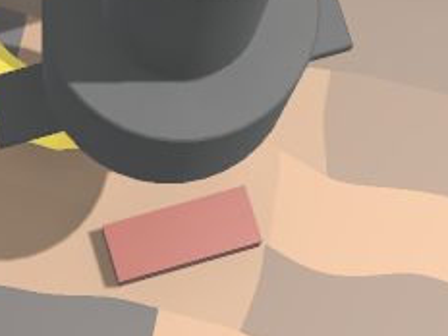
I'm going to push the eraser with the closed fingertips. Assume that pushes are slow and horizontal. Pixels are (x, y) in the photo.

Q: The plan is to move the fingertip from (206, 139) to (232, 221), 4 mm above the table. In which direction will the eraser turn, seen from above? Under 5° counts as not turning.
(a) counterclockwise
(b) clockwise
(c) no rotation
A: b

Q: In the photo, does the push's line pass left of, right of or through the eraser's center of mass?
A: Right of it

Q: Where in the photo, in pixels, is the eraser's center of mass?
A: (181, 236)

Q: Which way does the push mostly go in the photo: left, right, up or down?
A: down
